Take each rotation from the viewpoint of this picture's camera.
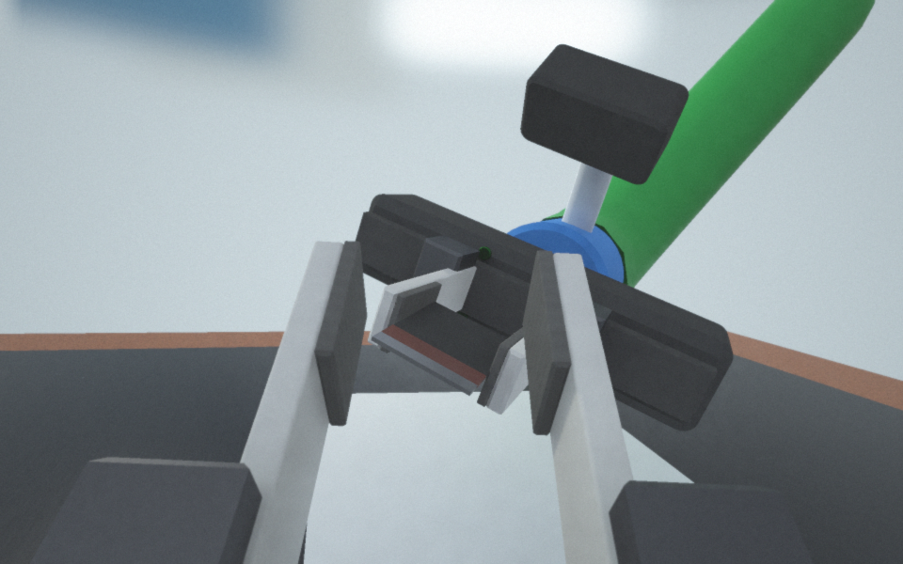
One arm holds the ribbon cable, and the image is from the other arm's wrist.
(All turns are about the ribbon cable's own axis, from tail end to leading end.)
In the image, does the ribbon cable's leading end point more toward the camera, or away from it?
toward
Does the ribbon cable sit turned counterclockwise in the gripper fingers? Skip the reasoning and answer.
no
